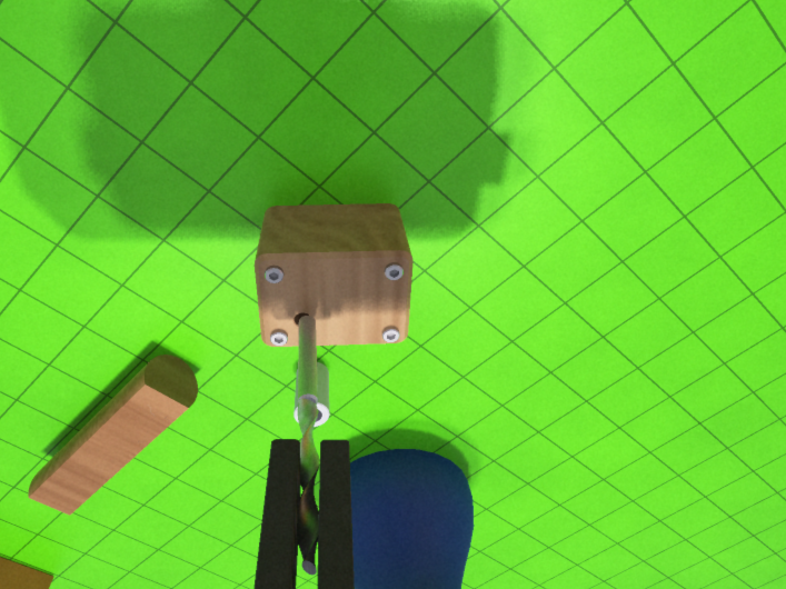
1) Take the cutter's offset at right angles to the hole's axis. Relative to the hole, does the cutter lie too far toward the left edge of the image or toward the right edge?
It lies too far toward the right edge.
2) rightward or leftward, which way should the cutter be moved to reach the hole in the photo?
leftward
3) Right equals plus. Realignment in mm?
-1.3 mm
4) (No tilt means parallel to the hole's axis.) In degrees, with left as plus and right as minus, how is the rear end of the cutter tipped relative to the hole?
-1.9°
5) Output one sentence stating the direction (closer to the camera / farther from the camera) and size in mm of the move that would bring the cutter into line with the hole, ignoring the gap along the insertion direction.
Move it 2.1 mm farther from the camera.
